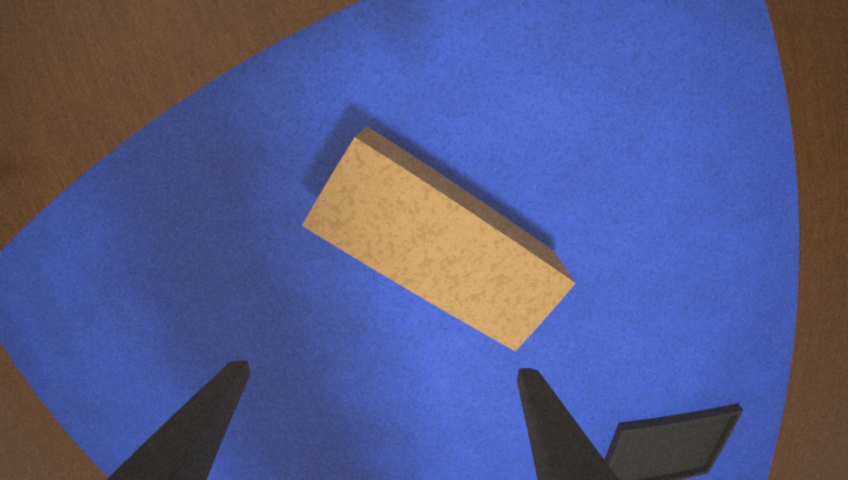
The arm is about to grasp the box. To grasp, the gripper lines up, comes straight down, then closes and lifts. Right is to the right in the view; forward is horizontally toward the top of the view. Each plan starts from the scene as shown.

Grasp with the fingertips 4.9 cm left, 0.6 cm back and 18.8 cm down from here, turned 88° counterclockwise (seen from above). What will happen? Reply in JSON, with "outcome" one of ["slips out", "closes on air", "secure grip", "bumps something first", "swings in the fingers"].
{"outcome": "slips out"}

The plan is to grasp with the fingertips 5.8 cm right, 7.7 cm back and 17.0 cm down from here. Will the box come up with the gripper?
No.

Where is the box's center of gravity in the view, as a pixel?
[442, 240]

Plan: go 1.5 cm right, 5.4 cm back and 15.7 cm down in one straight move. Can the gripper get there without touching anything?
No.

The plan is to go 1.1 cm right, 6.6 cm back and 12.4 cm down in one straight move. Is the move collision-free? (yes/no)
yes
